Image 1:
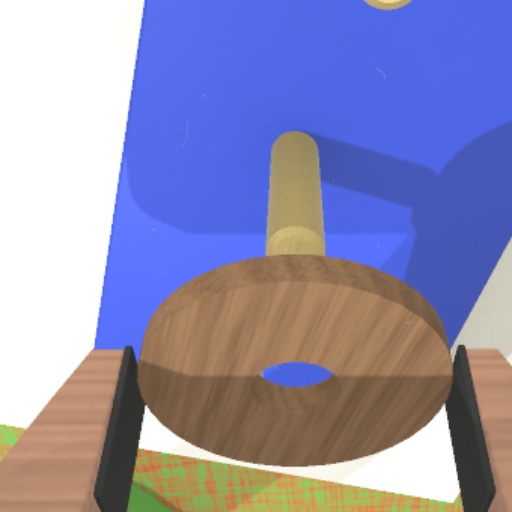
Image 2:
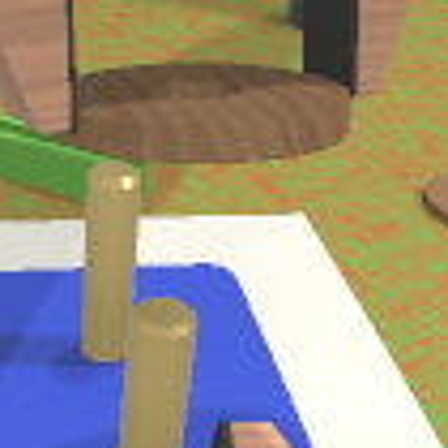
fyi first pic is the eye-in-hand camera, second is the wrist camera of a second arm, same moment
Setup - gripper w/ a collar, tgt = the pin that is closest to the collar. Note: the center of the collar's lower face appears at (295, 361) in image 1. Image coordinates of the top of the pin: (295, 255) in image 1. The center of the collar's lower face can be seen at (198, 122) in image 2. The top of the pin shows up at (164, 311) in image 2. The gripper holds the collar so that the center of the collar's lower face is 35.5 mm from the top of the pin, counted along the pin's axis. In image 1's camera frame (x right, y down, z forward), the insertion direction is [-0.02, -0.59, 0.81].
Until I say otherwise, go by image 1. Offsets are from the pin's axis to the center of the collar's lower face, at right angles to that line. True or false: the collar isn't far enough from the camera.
True
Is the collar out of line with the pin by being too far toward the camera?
Yes
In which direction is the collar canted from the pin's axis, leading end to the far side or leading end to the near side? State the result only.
near side
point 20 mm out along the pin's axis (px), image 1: (296, 321)
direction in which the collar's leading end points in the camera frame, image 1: [-0.01, -0.73, 0.68]
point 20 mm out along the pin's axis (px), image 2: (174, 203)
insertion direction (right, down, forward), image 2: [0.02, 0.81, 0.59]
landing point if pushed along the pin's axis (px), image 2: (178, 327)
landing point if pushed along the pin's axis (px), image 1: (295, 233)
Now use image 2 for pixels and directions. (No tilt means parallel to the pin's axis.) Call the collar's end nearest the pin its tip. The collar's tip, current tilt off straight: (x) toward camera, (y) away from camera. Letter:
x
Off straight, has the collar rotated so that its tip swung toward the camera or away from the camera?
Toward the camera
